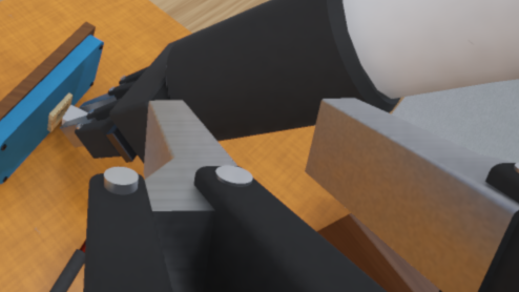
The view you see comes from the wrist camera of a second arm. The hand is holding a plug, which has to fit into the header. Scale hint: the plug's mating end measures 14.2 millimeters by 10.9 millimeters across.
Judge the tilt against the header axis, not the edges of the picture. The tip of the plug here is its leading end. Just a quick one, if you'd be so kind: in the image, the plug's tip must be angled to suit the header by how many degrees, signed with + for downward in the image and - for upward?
-7.1°

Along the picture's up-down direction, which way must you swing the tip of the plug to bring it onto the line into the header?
Upward

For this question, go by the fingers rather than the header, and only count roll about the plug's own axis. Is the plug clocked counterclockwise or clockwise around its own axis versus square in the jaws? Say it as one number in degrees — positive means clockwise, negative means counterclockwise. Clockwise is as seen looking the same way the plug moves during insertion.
-8.3

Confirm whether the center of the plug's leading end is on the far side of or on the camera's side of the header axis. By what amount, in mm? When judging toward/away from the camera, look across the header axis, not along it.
Unclear from this view: somewhere between 1.0 mm to the camera's side and 12.0 mm to the far side. I'd look again from closer, or from another side.

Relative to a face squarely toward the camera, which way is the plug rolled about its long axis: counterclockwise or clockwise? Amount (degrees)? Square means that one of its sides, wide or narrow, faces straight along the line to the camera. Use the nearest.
Clockwise, 29.6°
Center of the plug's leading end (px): [66, 115]
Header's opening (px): [61, 113]
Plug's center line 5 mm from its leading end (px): [72, 117]
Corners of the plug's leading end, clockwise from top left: [71, 104], [70, 112], [61, 125], [61, 118]
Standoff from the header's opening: 3.0 mm
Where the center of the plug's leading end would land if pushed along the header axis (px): [63, 112]
